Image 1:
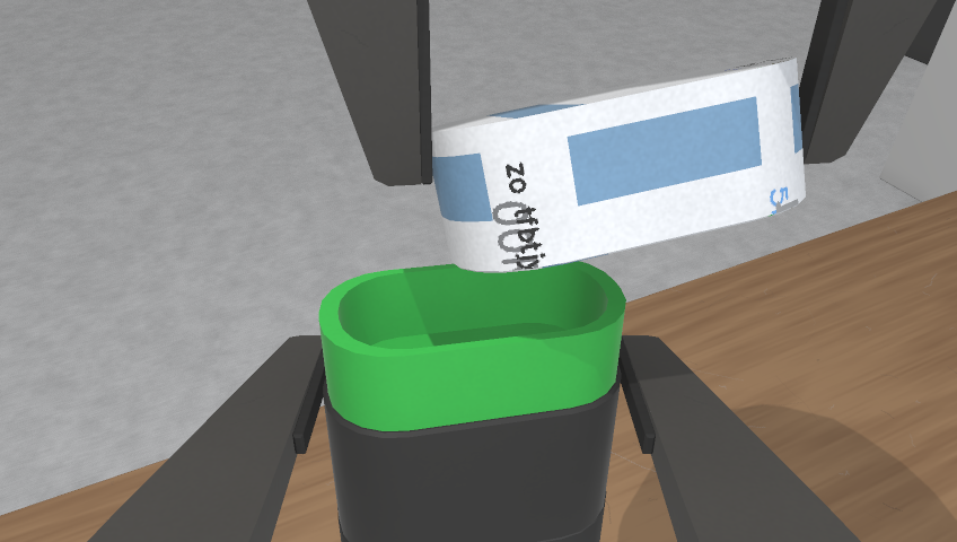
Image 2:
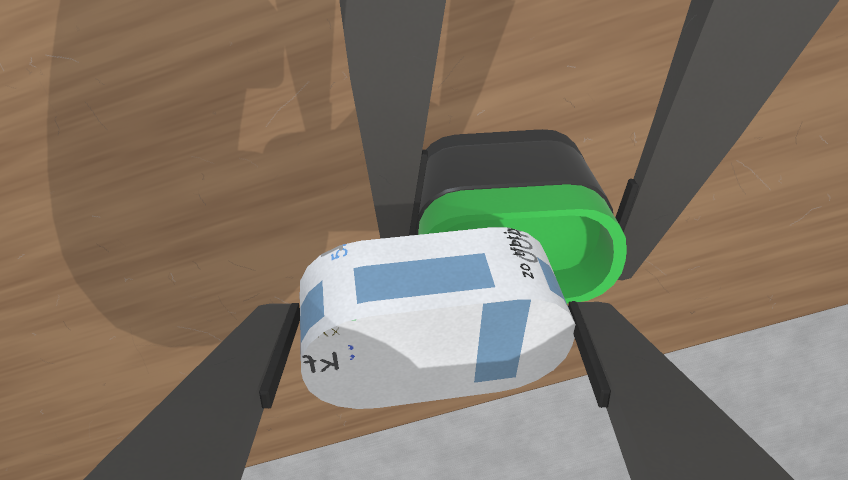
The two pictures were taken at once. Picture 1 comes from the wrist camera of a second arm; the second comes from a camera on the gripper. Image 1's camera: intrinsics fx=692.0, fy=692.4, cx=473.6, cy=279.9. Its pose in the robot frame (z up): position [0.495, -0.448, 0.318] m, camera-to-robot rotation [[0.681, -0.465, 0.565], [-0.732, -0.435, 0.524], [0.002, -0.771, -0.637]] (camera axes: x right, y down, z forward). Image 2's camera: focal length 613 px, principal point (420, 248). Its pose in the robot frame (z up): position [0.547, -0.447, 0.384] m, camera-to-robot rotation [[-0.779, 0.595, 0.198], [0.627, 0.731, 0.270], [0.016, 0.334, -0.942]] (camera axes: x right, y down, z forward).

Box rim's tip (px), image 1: (474, 300)
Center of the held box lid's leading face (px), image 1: (622, 223)
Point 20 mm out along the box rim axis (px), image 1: (475, 190)
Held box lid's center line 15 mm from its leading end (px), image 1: (609, 131)
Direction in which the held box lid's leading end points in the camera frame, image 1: [0.19, 0.94, 0.27]
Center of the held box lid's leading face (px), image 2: (425, 284)
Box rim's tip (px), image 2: (521, 260)
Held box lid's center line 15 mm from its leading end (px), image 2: (436, 335)
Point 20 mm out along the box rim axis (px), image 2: (533, 306)
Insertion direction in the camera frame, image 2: [0.01, -0.49, 0.87]
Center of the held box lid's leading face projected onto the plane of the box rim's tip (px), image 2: (425, 254)
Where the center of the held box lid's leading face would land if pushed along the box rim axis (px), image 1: (613, 295)
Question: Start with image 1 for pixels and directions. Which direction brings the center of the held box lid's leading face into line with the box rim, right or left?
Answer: Left
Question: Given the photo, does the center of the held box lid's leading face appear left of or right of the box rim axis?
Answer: Right
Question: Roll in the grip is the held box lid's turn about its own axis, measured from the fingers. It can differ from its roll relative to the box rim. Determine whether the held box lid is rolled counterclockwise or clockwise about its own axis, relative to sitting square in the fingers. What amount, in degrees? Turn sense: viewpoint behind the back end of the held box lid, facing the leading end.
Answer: 1° clockwise
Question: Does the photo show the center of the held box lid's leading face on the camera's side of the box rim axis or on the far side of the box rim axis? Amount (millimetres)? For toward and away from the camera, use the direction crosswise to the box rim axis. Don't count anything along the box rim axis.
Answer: 4.7 mm to the far side
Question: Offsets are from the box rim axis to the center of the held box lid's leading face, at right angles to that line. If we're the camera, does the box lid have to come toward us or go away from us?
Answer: toward us
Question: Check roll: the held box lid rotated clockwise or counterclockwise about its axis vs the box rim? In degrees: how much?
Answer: 3° clockwise
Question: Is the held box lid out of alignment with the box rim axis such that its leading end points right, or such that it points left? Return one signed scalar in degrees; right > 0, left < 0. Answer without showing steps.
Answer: 13
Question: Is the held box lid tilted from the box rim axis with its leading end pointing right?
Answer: Yes
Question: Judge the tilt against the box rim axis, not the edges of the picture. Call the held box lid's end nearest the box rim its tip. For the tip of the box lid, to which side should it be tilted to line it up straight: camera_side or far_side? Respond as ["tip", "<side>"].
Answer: ["tip", "far_side"]
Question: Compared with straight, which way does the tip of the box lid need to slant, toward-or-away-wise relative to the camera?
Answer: Away from the camera
